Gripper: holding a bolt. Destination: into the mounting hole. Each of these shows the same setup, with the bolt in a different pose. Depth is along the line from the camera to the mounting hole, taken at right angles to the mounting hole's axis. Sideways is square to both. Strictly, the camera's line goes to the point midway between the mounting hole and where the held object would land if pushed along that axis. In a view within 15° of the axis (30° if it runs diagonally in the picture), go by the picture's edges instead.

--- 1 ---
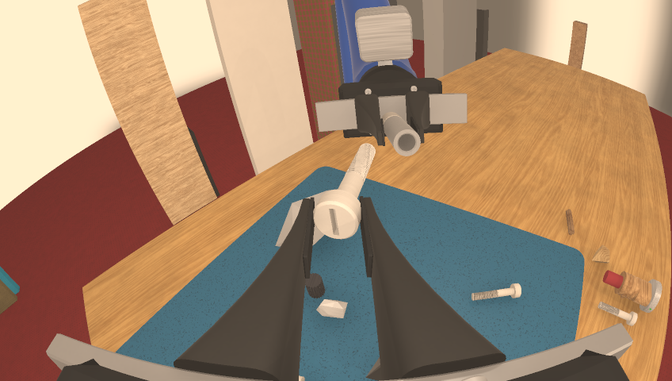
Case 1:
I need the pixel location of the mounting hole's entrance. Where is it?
(407, 142)

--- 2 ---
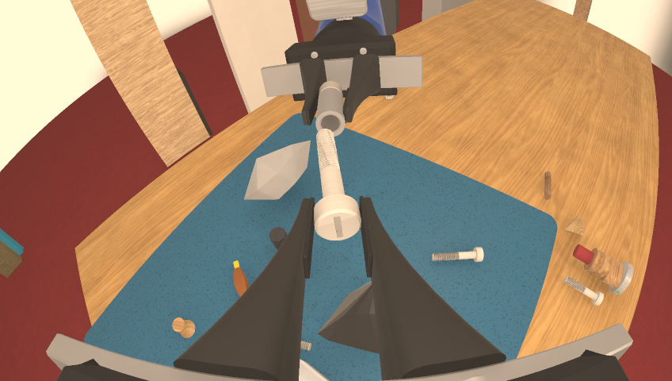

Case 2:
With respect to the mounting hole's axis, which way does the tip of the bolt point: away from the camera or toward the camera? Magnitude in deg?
toward, 4°

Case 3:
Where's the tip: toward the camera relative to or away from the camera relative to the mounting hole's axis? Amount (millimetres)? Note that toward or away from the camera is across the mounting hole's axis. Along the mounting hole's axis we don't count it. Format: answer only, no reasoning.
away, 0.5 mm

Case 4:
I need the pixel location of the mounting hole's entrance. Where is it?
(330, 124)
